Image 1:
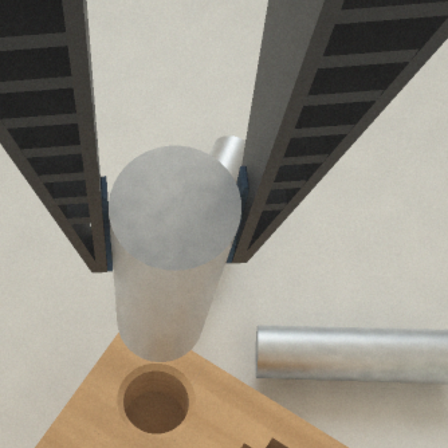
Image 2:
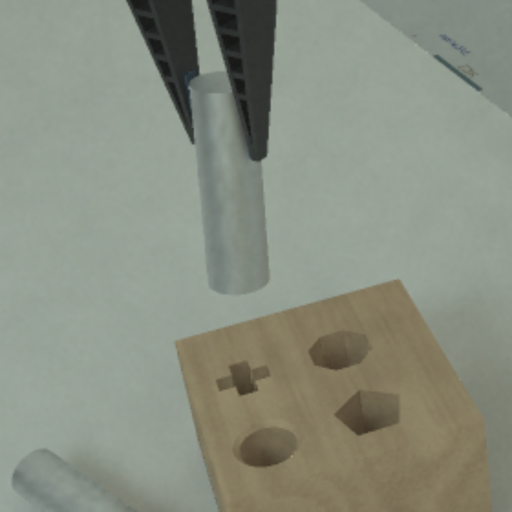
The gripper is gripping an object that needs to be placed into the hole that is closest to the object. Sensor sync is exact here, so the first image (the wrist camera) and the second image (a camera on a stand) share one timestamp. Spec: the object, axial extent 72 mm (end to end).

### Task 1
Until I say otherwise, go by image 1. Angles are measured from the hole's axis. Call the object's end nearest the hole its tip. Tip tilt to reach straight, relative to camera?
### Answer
8° toward the camera.

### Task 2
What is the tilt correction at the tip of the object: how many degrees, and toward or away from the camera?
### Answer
8° toward the camera

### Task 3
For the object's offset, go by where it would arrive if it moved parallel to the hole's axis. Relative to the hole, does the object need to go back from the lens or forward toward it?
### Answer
Back from the lens, 1 mm.
